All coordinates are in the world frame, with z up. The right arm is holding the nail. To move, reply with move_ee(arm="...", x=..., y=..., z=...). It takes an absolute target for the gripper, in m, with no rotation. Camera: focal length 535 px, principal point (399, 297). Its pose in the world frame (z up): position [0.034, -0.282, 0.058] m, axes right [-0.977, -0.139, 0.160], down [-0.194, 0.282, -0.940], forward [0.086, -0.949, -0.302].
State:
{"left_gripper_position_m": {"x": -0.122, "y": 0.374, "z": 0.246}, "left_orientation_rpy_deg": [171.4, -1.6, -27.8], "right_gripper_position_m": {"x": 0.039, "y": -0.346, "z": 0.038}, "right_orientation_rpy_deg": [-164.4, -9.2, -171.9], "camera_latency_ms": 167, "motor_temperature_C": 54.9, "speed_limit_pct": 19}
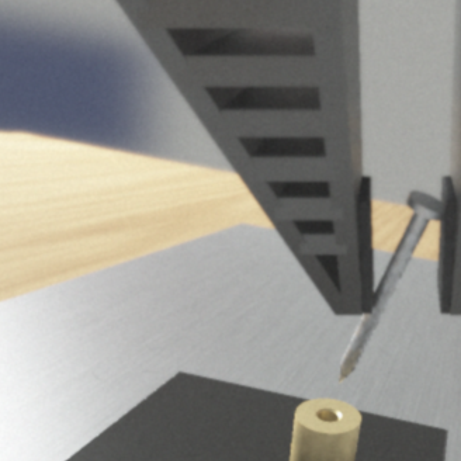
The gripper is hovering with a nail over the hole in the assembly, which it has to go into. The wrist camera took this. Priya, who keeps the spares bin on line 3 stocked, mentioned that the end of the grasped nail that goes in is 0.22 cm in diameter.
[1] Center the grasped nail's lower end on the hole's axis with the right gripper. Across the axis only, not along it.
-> move_ee(arm="right", x=0.040, y=-0.347, z=0.038)
